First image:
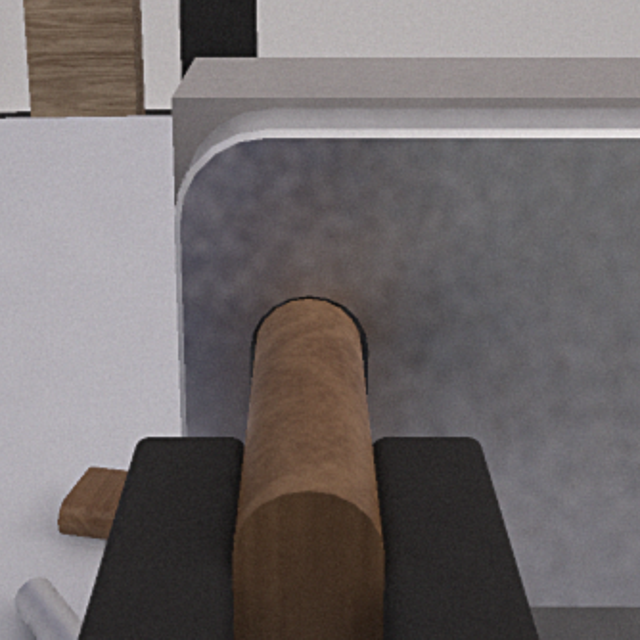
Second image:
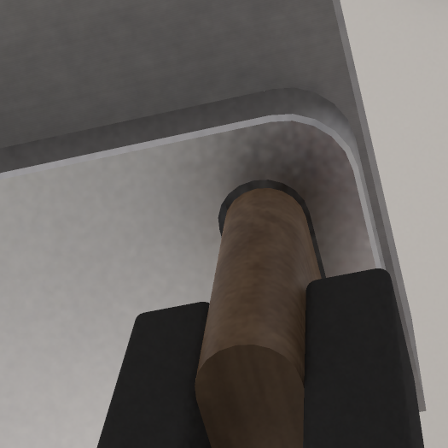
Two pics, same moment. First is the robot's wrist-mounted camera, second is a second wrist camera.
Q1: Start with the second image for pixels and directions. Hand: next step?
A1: It's lined up and straight, so push it straight in.
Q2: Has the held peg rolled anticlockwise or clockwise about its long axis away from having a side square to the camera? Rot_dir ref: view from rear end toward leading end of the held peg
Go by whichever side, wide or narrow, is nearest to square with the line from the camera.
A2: Anticlockwise
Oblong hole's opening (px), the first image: (309,425)
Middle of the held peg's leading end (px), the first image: (308,422)
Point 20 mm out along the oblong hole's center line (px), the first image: (309,551)
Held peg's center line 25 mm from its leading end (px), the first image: (308,589)
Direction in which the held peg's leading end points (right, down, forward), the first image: [0.00, -0.27, 0.96]
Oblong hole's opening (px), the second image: (279,277)
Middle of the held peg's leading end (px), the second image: (280,280)
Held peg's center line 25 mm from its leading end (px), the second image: (272,410)
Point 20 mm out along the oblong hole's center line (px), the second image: (272,375)
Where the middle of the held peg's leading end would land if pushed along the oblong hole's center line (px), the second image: (280,280)
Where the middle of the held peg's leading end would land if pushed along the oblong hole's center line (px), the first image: (308,422)
